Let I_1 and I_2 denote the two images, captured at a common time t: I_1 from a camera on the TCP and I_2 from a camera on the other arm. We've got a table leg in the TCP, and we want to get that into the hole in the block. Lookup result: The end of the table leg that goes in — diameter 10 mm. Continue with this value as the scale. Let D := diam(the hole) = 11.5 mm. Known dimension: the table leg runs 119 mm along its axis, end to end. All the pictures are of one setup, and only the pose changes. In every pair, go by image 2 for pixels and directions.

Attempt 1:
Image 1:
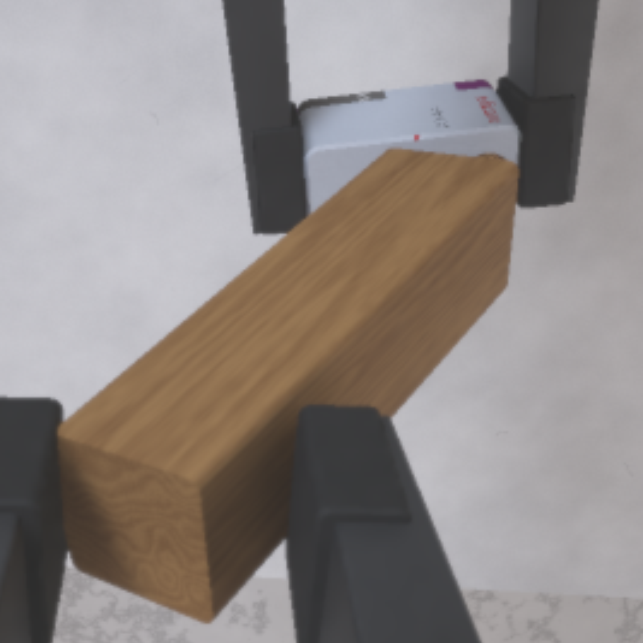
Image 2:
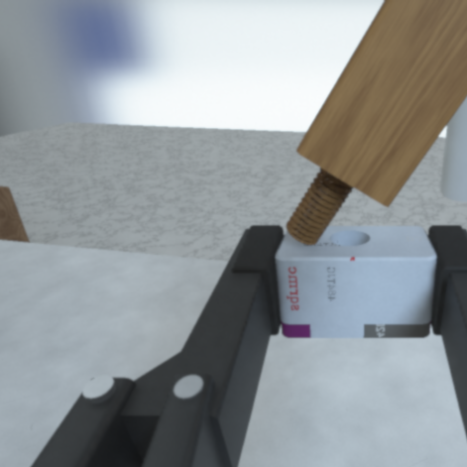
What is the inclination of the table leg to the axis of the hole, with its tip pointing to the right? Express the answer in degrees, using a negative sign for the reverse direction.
-32

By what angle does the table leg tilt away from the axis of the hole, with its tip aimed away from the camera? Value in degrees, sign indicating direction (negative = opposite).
9
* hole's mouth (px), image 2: (350, 237)

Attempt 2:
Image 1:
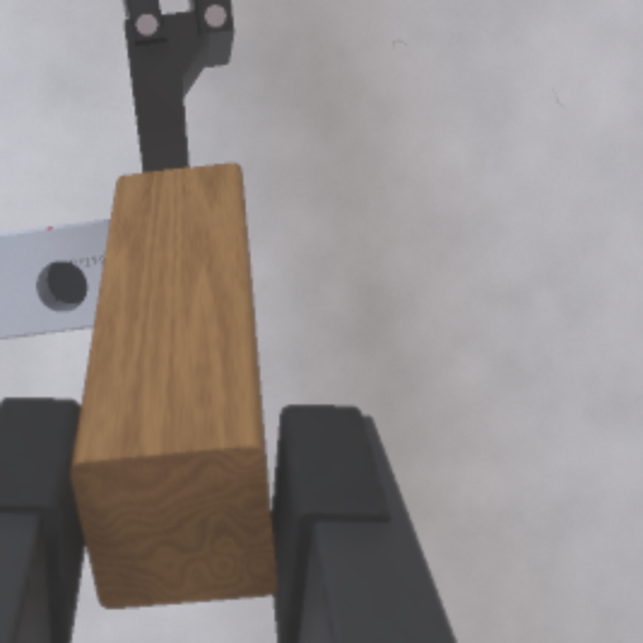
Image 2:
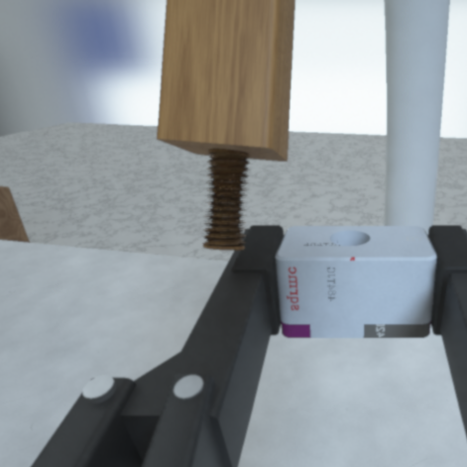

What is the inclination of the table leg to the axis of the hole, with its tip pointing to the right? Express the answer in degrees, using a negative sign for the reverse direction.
-8

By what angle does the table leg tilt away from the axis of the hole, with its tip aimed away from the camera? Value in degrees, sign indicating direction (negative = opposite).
-18
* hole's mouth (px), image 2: (350, 237)

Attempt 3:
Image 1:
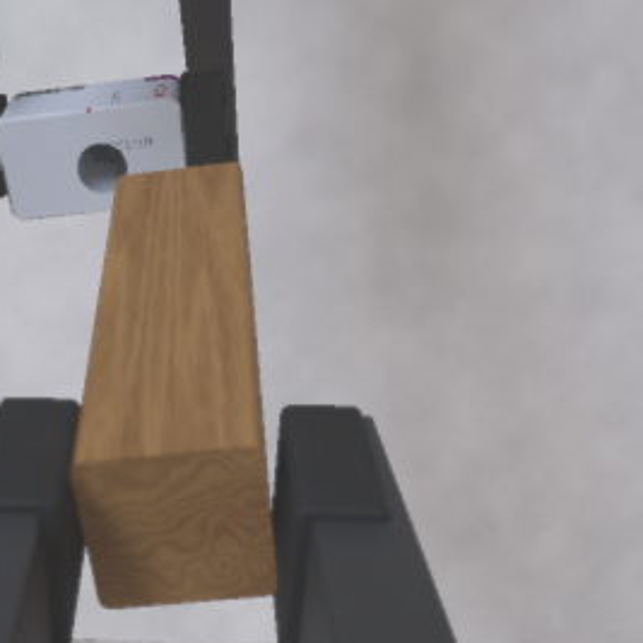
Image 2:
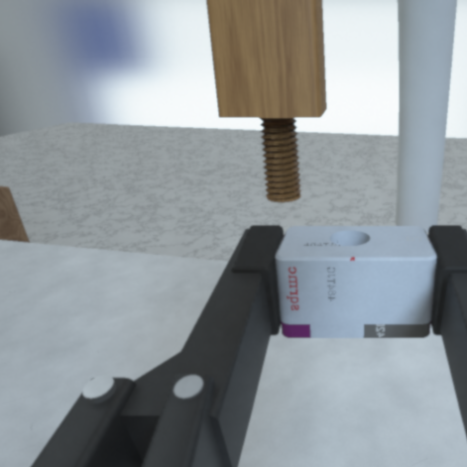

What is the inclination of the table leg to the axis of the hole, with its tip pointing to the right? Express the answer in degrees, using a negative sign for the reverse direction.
0

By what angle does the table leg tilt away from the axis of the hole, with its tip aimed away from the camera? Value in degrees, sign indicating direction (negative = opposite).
0
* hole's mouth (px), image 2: (350, 237)

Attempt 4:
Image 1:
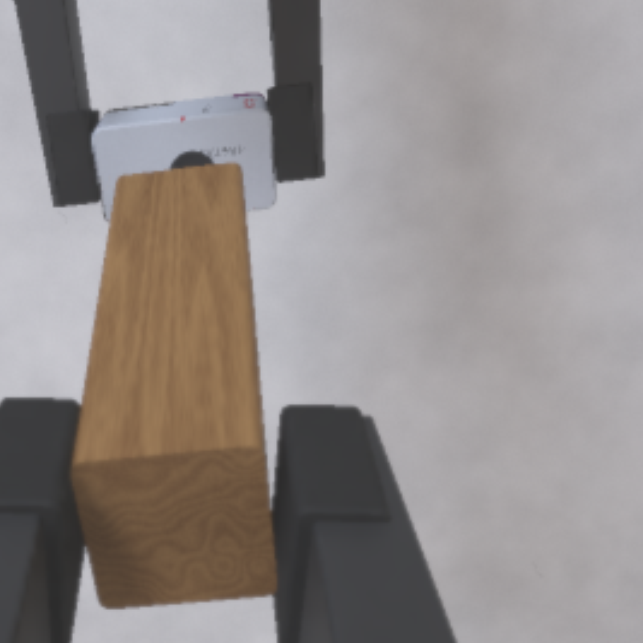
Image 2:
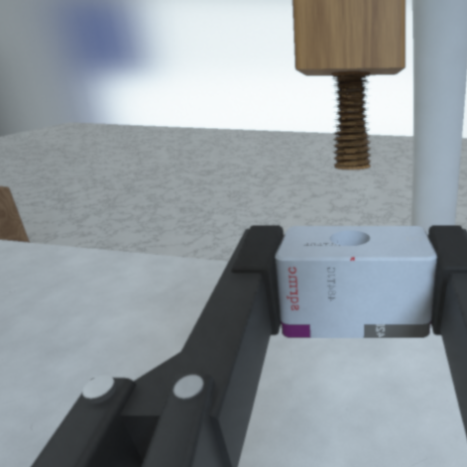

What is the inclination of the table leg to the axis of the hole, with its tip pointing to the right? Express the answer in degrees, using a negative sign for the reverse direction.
1

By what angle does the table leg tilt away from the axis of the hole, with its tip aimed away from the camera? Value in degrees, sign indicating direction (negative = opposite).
-5
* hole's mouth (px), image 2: (350, 237)

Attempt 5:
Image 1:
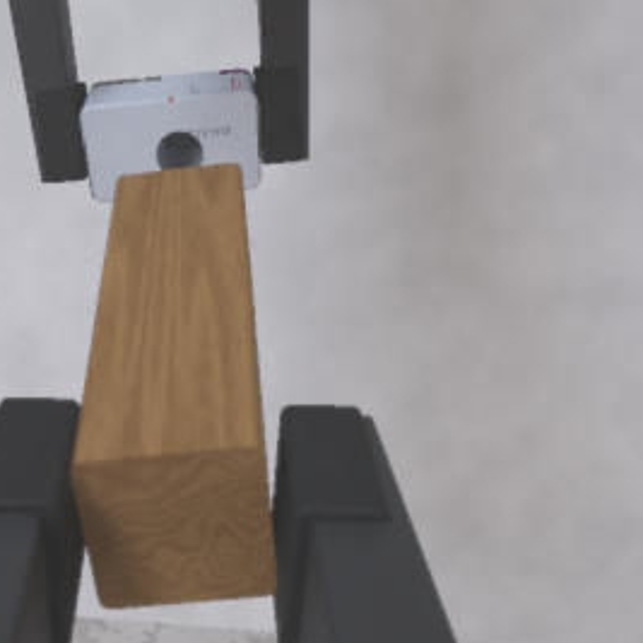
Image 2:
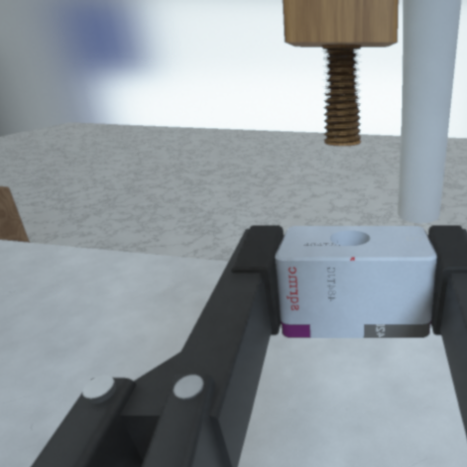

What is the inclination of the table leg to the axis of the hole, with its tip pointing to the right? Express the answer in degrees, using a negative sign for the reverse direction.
0

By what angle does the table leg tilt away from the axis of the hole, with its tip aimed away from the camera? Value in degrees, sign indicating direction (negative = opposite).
0
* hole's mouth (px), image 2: (350, 237)
